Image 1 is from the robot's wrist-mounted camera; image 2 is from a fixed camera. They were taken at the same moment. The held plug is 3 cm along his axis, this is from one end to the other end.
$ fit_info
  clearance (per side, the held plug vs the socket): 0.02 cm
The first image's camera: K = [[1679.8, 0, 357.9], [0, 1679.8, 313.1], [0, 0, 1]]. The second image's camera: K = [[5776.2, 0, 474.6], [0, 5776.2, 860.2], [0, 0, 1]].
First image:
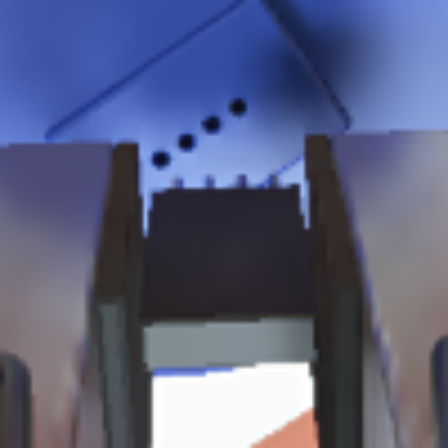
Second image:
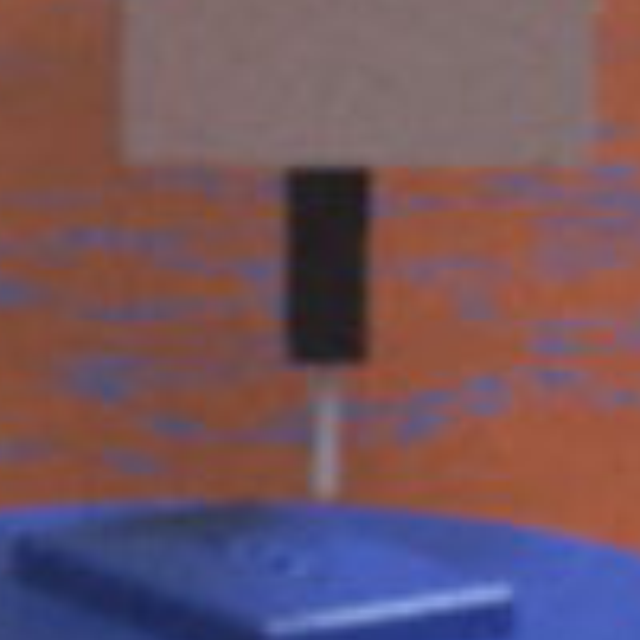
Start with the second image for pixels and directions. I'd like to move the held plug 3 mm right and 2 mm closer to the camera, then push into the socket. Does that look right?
Not yet. That move goes the wrong way. Twist the held plug 33 degrees counterclockwise, as seen from its rear end. Shift the held plug 3 mm left and 2 mm closer to the camera. Then slide it straight in.
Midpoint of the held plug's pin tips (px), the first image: (225, 180)
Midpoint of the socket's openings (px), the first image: (199, 133)
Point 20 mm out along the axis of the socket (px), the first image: (200, 221)
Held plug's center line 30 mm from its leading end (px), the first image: (230, 341)
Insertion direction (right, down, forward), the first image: [-0.09, -0.40, 0.91]
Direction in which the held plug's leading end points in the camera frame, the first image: [-0.08, -0.41, 0.91]
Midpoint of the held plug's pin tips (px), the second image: (323, 473)
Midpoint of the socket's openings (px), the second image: (260, 558)
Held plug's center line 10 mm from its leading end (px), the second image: (326, 253)
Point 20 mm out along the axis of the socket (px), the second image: (261, 114)
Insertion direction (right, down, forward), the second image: [-0.01, 0.96, 0.29]
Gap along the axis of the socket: 3 mm
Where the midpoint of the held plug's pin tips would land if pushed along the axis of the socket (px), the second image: (323, 548)
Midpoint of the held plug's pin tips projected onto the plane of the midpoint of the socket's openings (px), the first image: (224, 166)
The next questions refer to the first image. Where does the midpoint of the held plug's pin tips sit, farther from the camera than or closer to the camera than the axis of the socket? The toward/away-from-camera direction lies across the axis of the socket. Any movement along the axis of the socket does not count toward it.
Farther
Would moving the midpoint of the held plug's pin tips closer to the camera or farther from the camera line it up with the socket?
Closer
